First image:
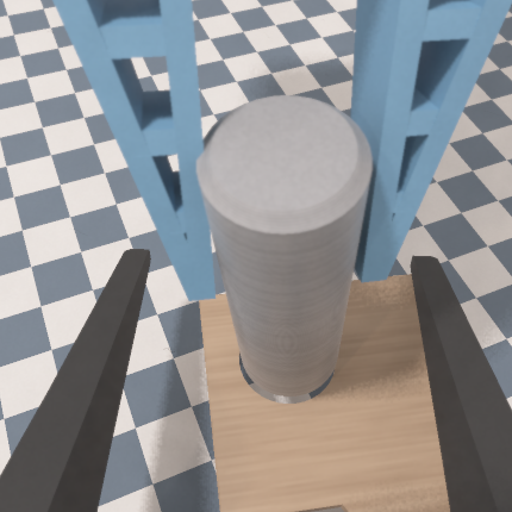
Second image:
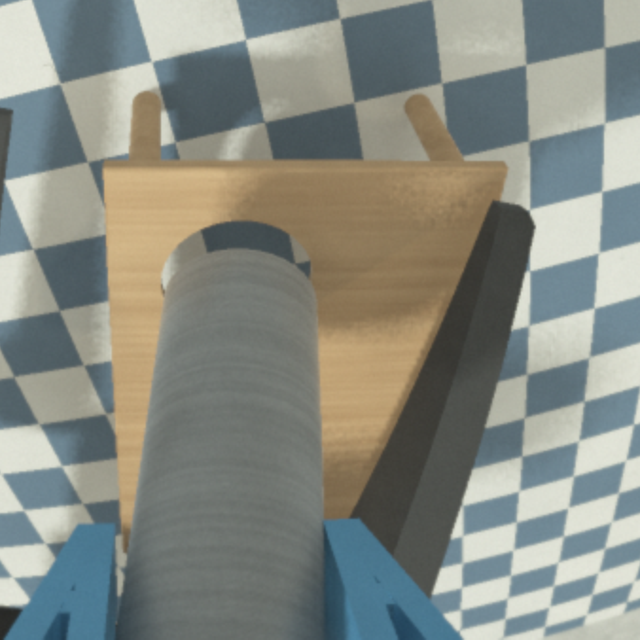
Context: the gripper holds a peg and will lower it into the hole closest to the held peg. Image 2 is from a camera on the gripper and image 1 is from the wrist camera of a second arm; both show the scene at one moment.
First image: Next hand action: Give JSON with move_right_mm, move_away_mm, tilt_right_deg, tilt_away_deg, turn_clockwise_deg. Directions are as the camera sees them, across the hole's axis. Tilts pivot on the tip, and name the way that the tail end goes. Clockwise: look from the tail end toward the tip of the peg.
{"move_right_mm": -0.3, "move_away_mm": 0.0, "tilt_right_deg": 4, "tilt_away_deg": 7, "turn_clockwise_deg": 0}
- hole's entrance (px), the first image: (287, 357)
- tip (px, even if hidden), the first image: (289, 351)
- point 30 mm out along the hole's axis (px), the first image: (297, 290)
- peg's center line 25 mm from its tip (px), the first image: (288, 306)
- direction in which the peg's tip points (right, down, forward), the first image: [0.05, 0.48, 0.88]
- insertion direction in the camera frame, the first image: [-0.04, 0.57, 0.82]
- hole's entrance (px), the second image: (237, 282)
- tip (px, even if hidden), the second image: (240, 296)
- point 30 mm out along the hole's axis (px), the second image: (253, 432)
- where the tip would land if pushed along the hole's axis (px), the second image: (238, 283)
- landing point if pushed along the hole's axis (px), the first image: (288, 357)

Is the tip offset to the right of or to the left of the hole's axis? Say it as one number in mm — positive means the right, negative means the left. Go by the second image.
0.2

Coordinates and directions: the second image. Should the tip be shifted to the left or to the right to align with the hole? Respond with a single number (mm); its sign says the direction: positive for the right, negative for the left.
-0.2
